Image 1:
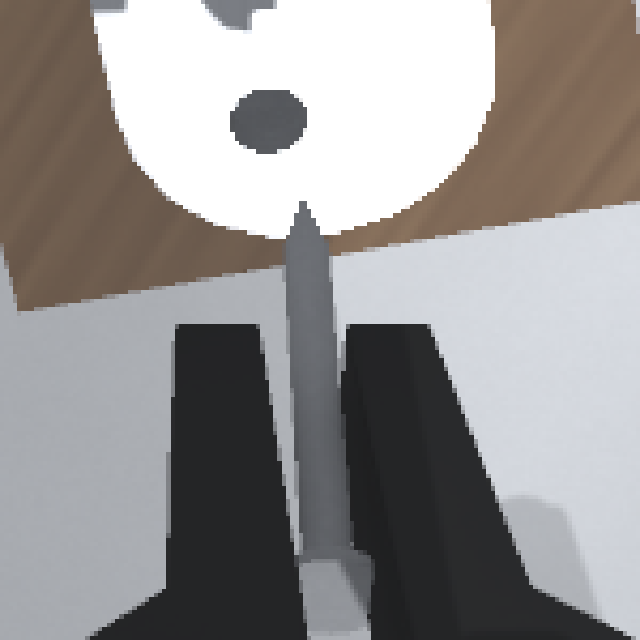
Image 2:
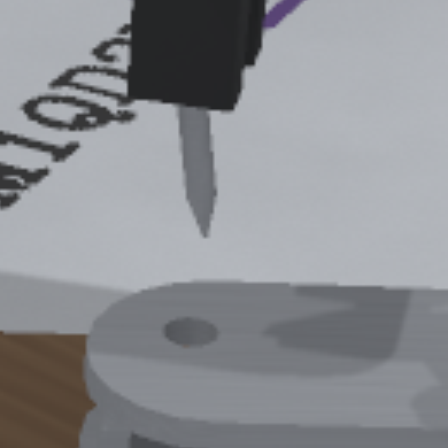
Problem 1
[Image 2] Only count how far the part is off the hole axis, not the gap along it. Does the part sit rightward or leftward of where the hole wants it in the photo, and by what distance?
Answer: Rightward, 1 mm
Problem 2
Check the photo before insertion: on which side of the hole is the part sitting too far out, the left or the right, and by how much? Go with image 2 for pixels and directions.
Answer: The right, 1 mm
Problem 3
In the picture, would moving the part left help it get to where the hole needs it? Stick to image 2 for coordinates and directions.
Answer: Yes
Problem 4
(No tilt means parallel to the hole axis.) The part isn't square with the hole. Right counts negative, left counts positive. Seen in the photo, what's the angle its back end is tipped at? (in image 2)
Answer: 10°
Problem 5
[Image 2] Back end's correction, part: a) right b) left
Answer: a
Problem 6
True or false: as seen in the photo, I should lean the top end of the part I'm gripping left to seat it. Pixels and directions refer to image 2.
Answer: False
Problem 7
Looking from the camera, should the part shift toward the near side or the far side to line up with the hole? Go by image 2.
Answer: Far side
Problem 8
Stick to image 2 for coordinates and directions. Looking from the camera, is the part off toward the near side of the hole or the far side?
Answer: Near side
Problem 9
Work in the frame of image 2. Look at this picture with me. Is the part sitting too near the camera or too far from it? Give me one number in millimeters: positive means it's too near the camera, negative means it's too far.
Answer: +1 mm
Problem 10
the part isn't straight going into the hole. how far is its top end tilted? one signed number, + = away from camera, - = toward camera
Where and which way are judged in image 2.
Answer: +5°
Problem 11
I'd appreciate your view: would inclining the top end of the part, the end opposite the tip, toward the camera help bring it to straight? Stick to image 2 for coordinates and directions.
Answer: Yes
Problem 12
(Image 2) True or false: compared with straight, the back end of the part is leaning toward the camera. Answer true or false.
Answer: false
